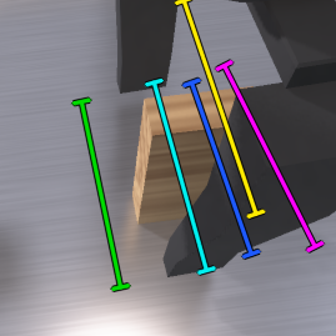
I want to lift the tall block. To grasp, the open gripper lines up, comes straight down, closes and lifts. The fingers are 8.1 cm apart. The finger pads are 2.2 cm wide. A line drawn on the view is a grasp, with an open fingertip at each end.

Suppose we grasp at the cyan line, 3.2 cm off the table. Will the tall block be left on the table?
No.
